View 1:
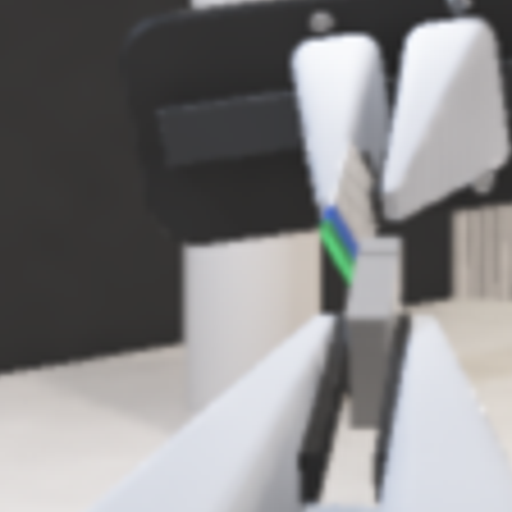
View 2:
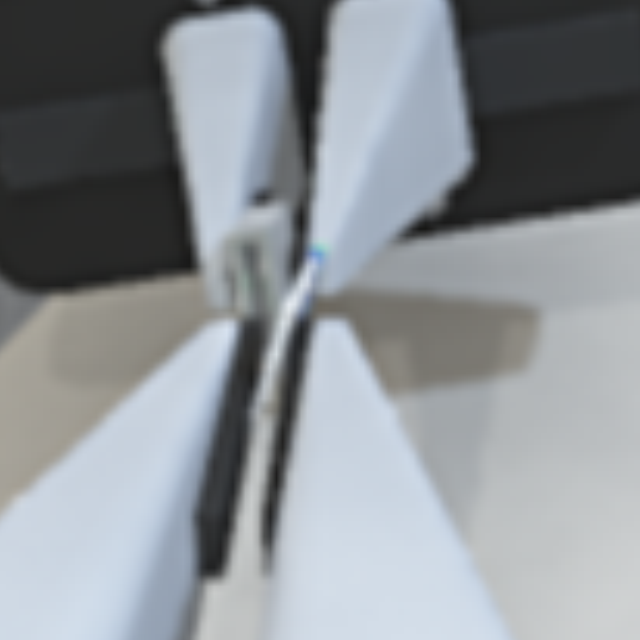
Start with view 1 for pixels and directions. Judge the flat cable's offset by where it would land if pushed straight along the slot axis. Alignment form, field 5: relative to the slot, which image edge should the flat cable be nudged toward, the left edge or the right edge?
Right edge
